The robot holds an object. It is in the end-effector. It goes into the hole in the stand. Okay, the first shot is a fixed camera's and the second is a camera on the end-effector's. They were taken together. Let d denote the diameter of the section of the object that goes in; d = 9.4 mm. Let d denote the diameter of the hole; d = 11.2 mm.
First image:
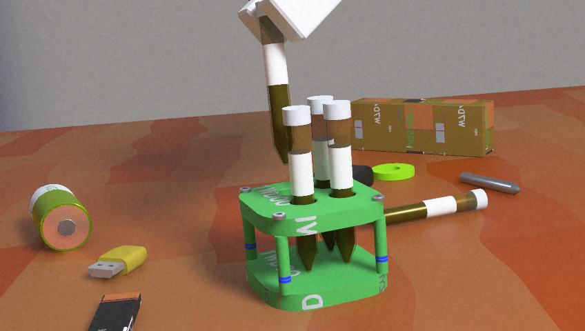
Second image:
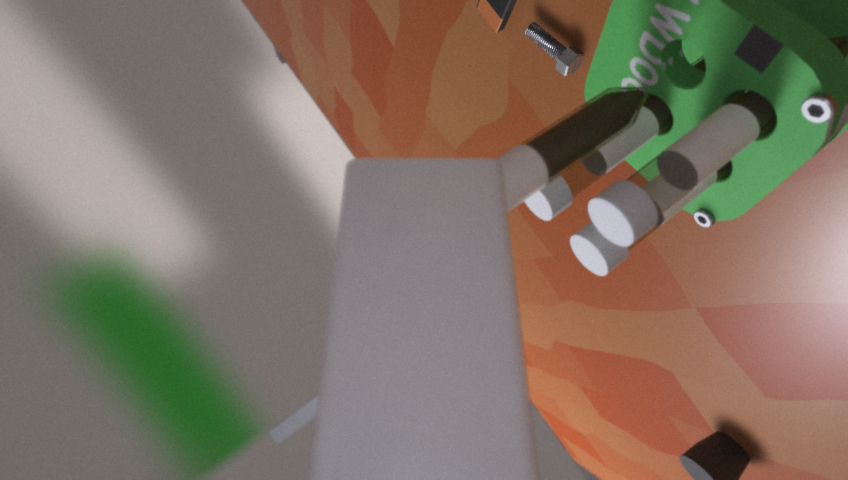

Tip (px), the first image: x=286, y=165
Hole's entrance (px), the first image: x=288, y=191
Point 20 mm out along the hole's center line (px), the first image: x=284, y=146
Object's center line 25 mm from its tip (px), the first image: x=279, y=107
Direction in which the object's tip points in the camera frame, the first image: [0.11, 0.99, 0.05]
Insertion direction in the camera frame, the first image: [0.08, 0.97, 0.23]
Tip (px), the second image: x=642, y=92
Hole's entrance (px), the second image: x=681, y=64
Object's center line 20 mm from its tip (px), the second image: x=580, y=133
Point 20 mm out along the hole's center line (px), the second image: x=614, y=112
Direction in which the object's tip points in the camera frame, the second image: [0.78, -0.52, 0.35]
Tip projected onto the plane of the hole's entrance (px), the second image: x=681, y=64
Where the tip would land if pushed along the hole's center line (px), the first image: x=288, y=191
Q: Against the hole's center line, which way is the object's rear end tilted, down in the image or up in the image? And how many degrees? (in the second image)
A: 2 degrees up
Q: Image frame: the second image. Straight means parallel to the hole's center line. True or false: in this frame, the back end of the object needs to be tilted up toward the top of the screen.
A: False
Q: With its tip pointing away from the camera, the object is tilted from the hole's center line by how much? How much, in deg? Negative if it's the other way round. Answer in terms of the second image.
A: 10
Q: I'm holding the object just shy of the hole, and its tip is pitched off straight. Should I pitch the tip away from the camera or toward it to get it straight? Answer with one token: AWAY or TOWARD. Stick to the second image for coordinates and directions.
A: TOWARD
